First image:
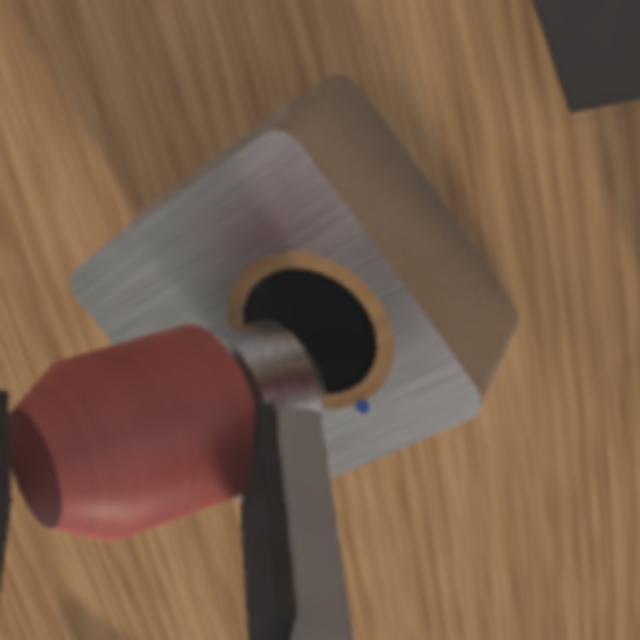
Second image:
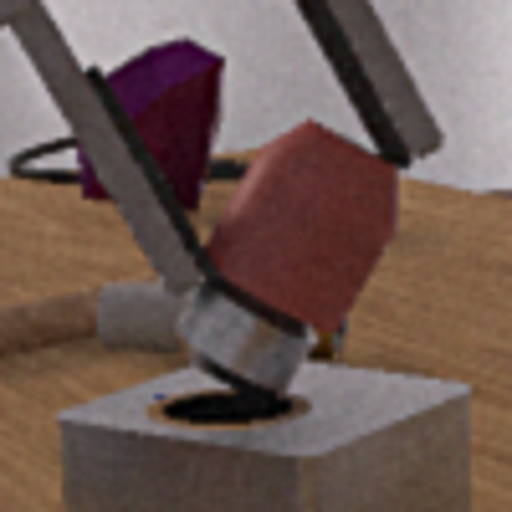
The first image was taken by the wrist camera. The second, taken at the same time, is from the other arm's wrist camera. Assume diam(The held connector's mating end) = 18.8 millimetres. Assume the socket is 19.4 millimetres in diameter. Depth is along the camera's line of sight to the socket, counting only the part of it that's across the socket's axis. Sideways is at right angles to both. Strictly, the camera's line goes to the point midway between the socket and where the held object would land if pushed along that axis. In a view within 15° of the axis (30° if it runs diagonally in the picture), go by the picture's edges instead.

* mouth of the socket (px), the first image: (309, 332)
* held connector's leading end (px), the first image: (294, 383)
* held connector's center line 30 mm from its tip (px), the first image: (98, 447)
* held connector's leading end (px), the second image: (221, 374)
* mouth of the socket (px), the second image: (228, 408)
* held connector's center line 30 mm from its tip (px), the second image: (324, 197)
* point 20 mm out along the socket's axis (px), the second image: (223, 272)
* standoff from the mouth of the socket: 3.6 mm
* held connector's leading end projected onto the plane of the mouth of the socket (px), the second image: (222, 398)
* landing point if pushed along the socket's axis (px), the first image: (304, 369)

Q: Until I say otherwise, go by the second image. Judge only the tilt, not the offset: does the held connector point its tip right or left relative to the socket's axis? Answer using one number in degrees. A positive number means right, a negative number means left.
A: -31

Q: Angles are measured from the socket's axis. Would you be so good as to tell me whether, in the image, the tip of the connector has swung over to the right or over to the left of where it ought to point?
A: It has swung 31° over to the left.

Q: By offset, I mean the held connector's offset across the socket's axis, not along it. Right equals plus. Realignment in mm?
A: 0.8 mm

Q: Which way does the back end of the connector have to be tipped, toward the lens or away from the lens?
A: Toward the lens

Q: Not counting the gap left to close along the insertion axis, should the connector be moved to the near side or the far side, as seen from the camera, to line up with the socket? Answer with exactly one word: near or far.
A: near

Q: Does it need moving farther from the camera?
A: No.

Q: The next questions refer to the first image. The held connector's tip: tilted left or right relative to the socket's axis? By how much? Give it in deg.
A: right, 30 degrees

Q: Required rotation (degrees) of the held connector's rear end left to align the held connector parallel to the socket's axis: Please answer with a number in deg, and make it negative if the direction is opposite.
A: -30
